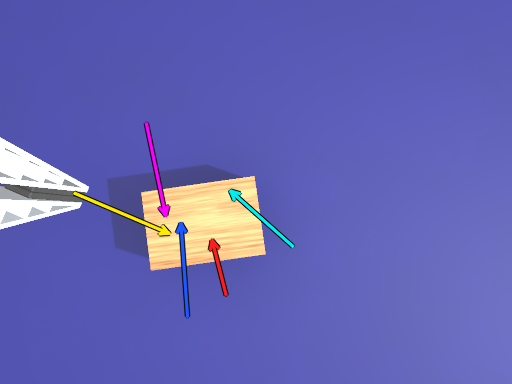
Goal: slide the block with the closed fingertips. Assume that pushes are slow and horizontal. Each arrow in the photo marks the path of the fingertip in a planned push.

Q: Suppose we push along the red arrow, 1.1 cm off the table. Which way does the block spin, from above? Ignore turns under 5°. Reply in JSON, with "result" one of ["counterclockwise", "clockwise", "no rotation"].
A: {"result": "no rotation"}
